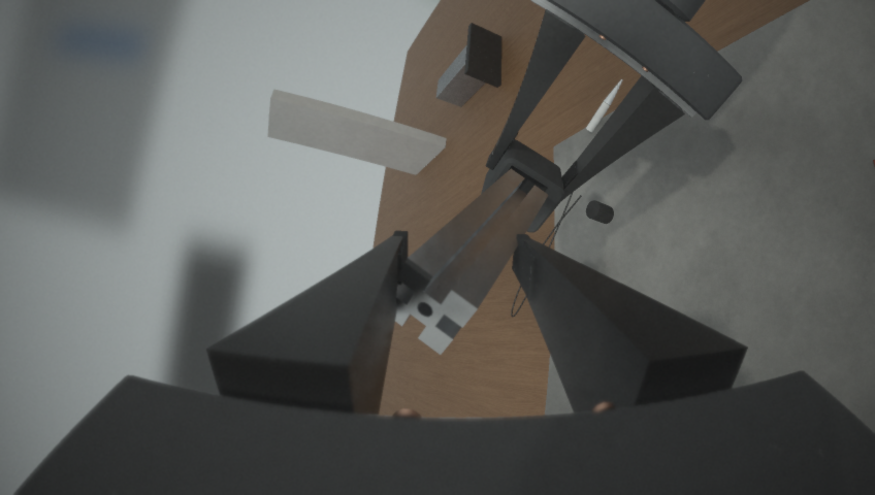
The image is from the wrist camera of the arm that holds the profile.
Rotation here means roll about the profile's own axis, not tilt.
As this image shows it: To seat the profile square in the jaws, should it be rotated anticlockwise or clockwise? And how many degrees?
Anticlockwise, 26 degrees

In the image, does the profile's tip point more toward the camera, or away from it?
Away
